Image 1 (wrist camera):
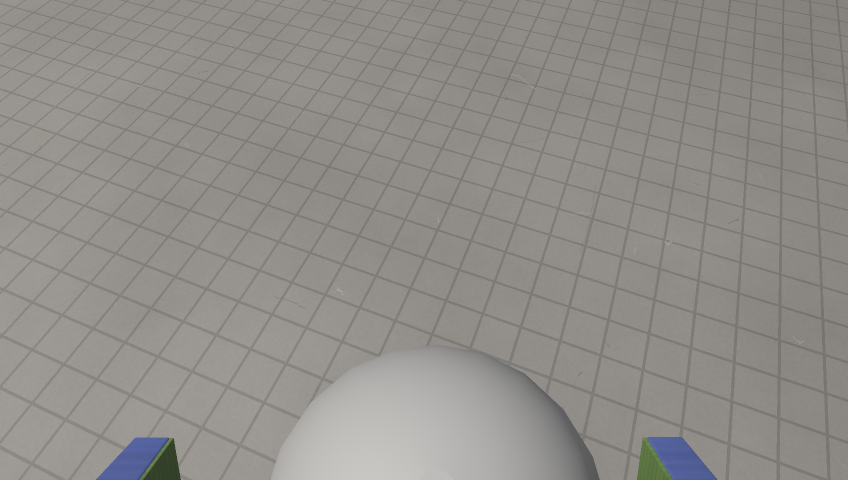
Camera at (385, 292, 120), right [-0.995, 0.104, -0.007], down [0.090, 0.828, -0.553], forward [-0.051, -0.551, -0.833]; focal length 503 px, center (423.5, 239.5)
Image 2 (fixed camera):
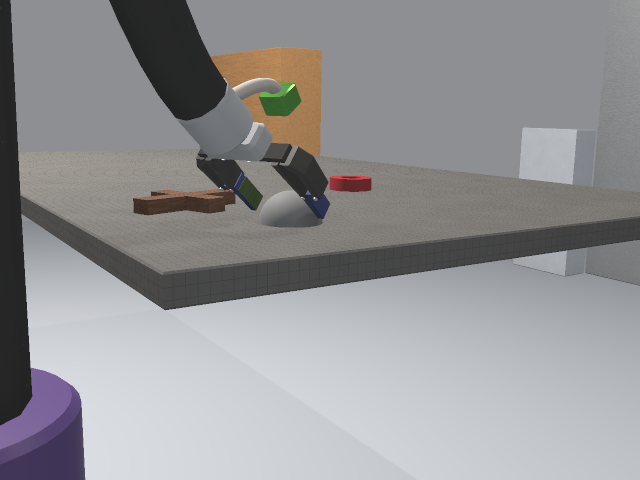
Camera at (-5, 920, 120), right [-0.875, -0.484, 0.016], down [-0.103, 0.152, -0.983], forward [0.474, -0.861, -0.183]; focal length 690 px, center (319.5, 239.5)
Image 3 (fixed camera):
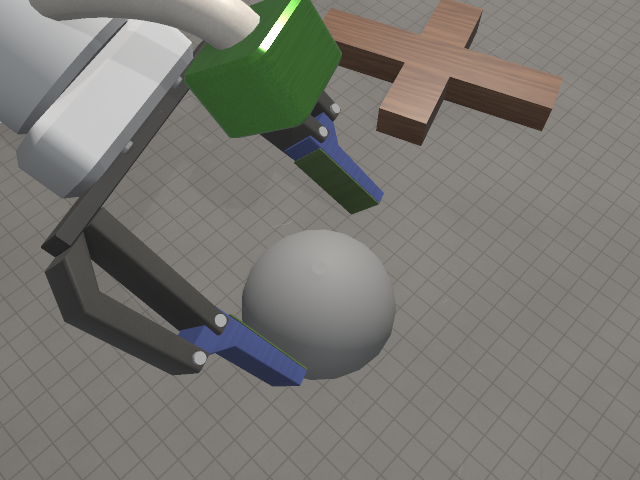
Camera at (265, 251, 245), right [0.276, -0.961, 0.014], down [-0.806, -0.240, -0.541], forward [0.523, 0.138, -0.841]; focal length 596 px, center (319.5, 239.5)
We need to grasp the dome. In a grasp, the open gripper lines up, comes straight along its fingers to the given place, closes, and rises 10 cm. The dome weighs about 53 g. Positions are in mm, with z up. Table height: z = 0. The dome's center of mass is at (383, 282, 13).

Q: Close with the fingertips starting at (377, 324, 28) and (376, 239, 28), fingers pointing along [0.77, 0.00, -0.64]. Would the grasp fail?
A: Yes
